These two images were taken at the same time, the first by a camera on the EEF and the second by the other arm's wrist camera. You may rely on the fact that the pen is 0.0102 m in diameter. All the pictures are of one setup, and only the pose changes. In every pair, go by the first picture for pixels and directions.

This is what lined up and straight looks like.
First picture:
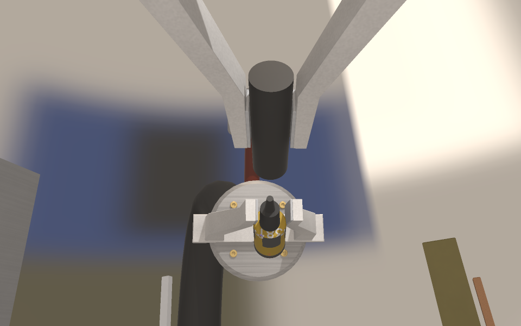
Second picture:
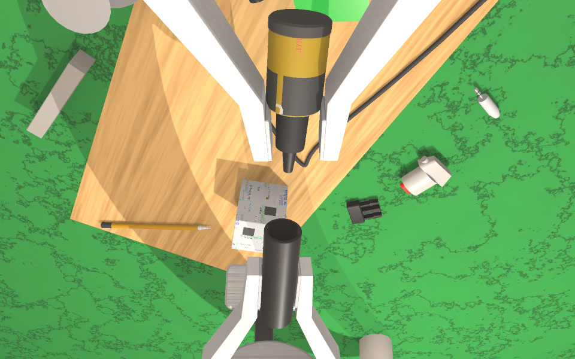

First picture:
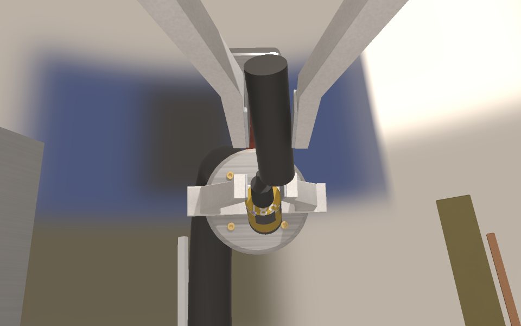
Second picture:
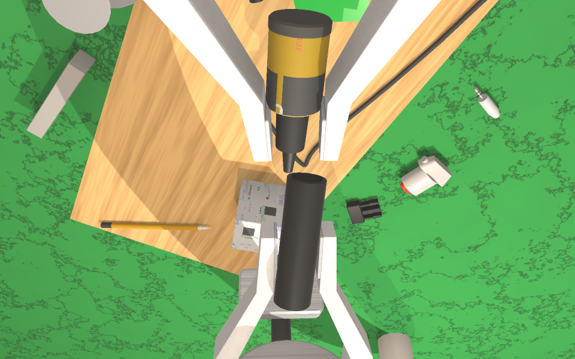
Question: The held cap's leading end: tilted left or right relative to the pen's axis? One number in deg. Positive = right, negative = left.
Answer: +2

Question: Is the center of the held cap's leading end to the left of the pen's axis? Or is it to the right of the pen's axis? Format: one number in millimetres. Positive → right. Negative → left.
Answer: +6.7

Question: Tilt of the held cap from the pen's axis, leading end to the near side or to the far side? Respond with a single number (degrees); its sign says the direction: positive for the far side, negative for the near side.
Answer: -19

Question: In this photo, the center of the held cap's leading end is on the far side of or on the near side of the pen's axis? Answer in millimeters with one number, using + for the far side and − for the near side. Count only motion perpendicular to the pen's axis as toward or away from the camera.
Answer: -3.6
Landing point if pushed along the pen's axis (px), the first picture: (277, 180)
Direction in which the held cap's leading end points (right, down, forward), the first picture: [0.10, 0.75, 0.65]

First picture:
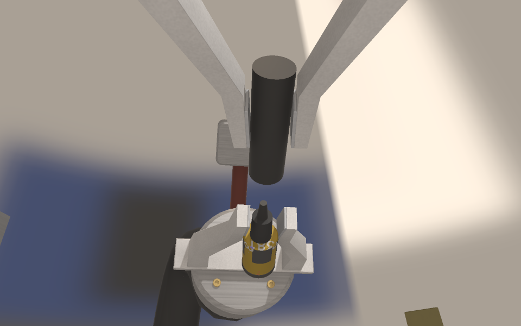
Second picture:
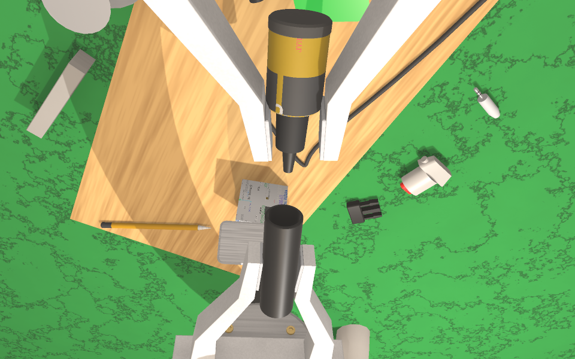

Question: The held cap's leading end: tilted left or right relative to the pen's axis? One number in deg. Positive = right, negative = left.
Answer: 0

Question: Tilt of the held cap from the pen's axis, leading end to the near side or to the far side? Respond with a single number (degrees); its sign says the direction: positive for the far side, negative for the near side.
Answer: 0

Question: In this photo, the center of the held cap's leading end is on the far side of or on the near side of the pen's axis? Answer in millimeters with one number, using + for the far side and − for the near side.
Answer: -0.3
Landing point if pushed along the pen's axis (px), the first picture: (263, 203)
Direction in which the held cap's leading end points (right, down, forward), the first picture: [-0.05, 0.71, 0.70]
